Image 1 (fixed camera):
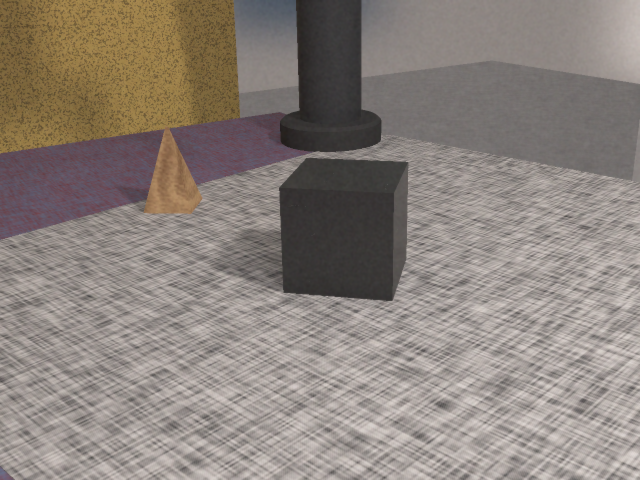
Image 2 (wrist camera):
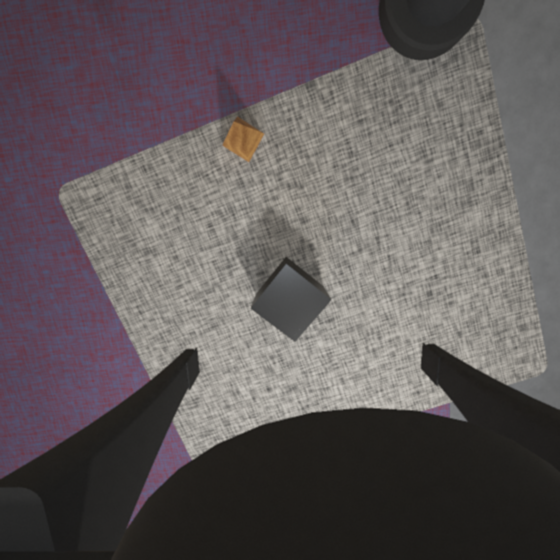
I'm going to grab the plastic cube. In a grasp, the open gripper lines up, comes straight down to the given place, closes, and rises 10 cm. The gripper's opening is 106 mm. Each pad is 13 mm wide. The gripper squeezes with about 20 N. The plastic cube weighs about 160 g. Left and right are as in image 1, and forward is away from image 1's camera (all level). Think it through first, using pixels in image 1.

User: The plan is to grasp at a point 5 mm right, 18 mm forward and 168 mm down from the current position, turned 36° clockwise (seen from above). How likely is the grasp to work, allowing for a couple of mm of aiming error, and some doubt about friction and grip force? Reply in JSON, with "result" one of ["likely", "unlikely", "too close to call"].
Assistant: Open fingertips: (257, 201) and (444, 206)
Their height above the table: 28 mm
Way in: clear.
The fingers overlap it by 28 mm from their tips.
They meet a corner or a slope.
That's too steep for friction to hold.
Answer: {"result": "unlikely"}
